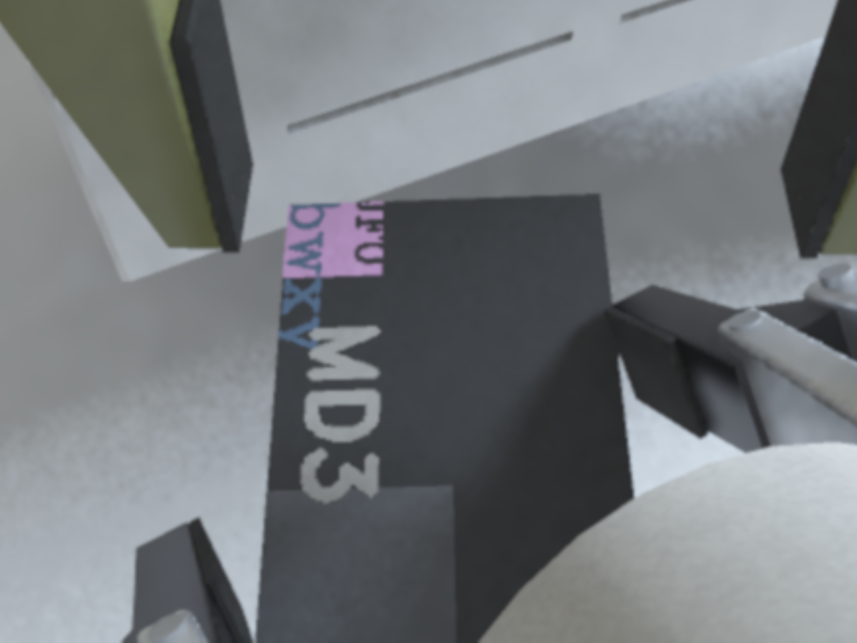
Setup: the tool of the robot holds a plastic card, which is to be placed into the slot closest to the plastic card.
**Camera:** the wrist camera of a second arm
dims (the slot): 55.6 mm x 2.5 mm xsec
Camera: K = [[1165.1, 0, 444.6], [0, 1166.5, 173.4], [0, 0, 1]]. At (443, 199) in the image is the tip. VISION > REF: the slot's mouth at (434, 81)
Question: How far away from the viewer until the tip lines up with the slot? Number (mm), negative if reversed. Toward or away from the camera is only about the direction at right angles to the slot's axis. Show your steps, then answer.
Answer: Tip at (443, 199), slot at (434, 81)
Gap along the axis ≈ 19.8 mm
Pushed straight in, it lands at (400, 118)
Its miss has a component of 15.9 px away from the viewer
Scale that way ≈ 3.3 px/mm
Offset = 15.9 / 3.3 = 4.8 mm
So: -4.8
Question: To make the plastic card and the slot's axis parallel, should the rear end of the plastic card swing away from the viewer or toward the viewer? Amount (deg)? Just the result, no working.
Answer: Away, 7°
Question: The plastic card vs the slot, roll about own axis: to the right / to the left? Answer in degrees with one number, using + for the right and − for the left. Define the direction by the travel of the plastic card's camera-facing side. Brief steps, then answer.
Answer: Across its tip, its midline runs from (296, 205) to (591, 194)
Matched to the slot, that would run from (295, 201) to (591, 198)
So it's rolled about 2° to the left
So: -2
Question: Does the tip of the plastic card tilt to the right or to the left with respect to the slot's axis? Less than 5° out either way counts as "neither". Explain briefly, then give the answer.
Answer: Tip at (443, 199)
50 mm back along its center line: (448, 477)
If it were straight, that would be at (576, 450)
The difference has a component of 123.7 px to the left
At about 6.7 px/mm, that's 123.7 / 6.7 = 18.5 mm
Its rear end leans asin(18.5 / 50) = 22° that way, so its tip points to the right
So: Right
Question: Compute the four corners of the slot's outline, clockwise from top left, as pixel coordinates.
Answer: (286, 125), (573, 30), (572, 39), (288, 134)
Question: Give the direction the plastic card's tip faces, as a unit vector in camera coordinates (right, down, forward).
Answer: [-0.02, -0.81, 0.59]
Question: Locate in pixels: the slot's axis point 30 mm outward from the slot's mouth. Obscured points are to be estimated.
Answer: (506, 207)
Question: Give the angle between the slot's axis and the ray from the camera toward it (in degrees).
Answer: 53°
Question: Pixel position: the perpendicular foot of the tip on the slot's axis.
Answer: (480, 162)
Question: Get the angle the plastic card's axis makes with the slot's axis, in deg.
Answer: 23°
